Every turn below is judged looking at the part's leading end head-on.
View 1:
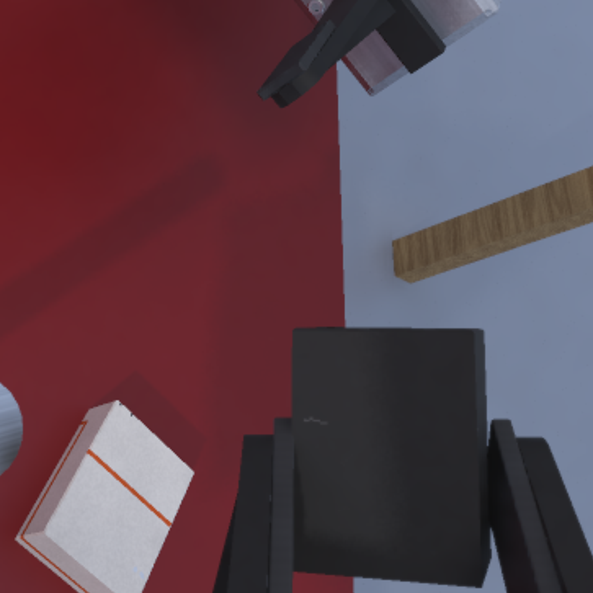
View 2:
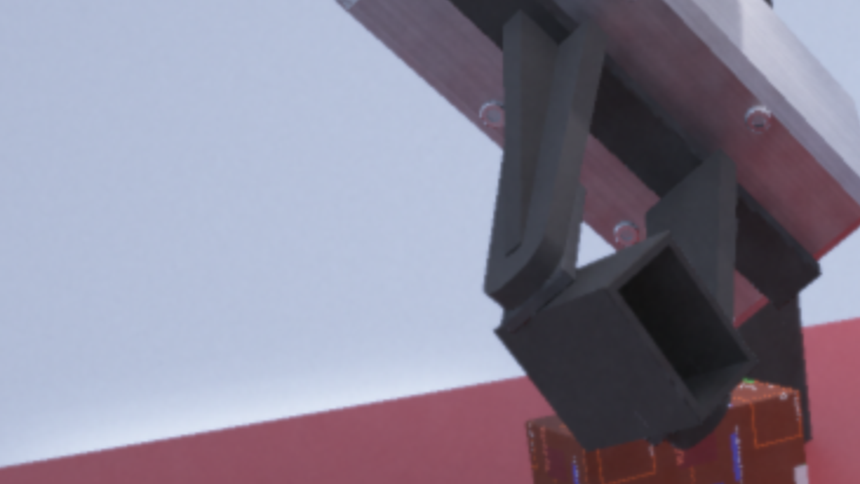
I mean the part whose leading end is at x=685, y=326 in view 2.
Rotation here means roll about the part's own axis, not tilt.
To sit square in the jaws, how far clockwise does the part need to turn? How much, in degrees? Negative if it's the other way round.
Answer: -16
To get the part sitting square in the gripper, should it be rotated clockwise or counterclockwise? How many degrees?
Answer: 16 degrees counterclockwise
